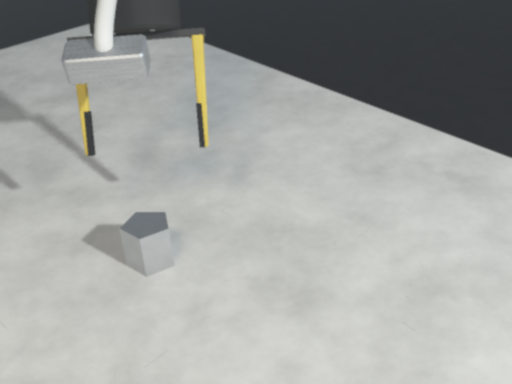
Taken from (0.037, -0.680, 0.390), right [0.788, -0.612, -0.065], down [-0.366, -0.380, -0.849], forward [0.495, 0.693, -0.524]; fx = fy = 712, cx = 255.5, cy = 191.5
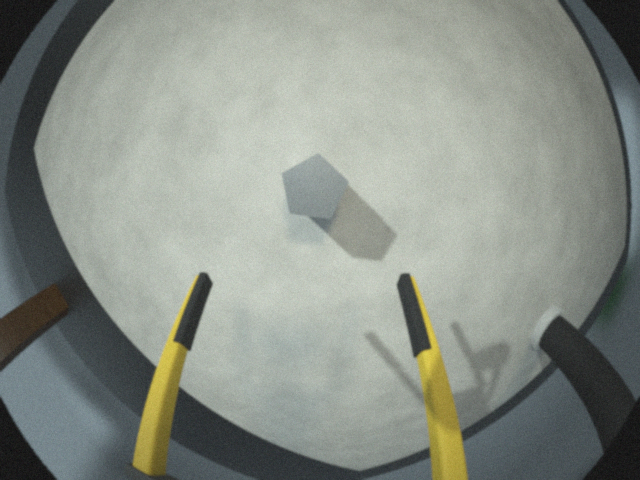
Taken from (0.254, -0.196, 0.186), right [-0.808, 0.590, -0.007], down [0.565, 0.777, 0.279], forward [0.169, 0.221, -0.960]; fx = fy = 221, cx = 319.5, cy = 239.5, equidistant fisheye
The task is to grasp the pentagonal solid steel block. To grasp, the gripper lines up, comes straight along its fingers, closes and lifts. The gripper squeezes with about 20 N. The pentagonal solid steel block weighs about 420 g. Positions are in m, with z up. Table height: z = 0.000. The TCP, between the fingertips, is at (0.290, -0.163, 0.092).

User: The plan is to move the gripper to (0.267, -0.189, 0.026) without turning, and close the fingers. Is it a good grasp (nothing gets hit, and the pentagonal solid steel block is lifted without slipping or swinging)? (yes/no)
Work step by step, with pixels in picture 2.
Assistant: Open fingertips: (248, 197) and (376, 195)
Their height above the table: 0.026 m
Way in: clear.
The fingers overlap it by 0.018 m from their tips.
Width at the pads: 0.037 m
Once gripped, the pads press on it about 20° from head-on.
Weight: about 420 g
Center of mass: (314, 186)
The pads can hold that.
Answer: yes
